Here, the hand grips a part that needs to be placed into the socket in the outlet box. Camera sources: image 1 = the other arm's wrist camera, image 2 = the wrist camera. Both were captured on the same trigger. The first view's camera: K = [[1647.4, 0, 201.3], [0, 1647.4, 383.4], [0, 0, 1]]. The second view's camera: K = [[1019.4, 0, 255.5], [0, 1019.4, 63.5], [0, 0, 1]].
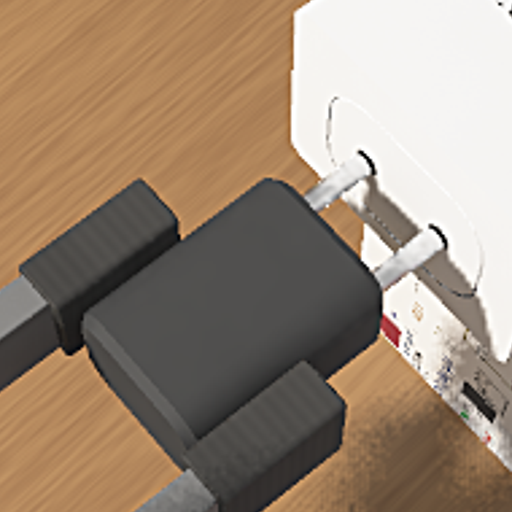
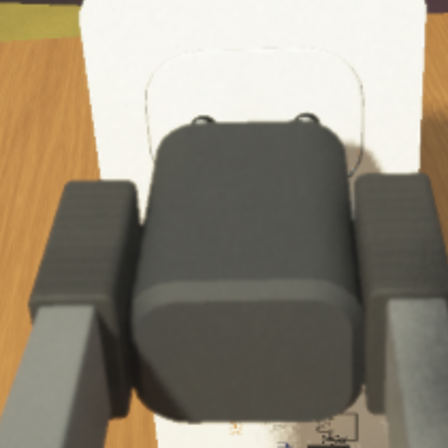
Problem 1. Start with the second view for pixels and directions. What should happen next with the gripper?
It's lined up and straight, so push it straight in.
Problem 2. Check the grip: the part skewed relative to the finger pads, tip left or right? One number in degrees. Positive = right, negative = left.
0
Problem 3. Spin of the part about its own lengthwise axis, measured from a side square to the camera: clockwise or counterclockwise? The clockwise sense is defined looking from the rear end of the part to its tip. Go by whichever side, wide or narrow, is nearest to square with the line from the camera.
Counterclockwise
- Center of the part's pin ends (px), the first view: (400, 199)
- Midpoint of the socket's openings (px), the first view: (402, 199)
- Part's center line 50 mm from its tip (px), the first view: (179, 368)
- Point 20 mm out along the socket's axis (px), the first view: (315, 265)
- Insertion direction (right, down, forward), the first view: [0.78, -0.60, 0.20]
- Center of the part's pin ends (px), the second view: (253, 127)
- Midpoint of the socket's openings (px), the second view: (255, 125)
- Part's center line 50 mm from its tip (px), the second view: (247, 315)
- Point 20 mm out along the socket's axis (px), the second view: (253, 189)
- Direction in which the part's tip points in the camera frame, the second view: [0.02, -0.48, 0.88]
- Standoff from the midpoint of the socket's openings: 0.2 mm
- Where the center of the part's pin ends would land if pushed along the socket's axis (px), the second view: (253, 126)
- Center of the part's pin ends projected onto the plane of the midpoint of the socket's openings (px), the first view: (401, 198)
